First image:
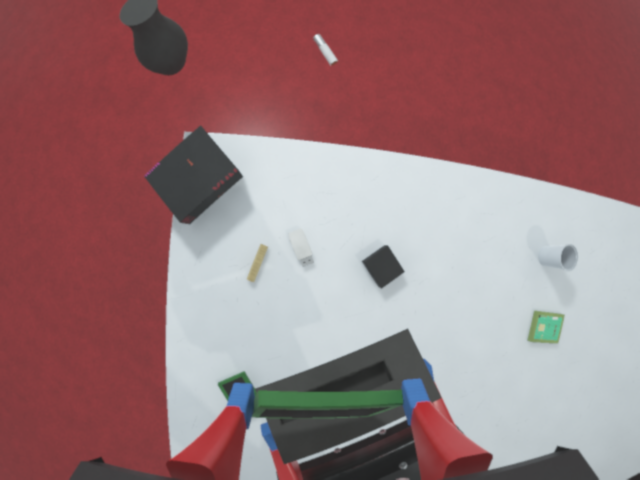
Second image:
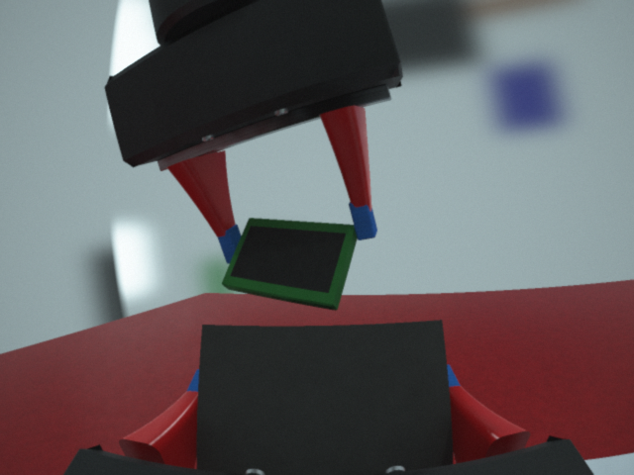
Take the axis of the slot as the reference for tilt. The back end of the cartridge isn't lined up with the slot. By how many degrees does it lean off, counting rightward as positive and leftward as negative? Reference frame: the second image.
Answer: +17°

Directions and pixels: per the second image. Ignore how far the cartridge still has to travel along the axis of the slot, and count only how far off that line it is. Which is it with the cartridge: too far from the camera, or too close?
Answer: Too close to the camera, 4.6 mm.

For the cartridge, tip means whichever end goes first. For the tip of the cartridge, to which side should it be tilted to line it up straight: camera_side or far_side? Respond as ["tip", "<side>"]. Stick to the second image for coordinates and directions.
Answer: ["tip", "camera_side"]

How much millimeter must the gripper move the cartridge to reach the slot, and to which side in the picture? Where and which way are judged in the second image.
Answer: 14.2 mm to the right

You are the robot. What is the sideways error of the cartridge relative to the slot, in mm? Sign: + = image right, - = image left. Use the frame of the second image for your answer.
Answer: -14.2 mm

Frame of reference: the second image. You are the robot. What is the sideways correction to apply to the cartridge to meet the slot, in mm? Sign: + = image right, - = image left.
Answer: +14.2 mm
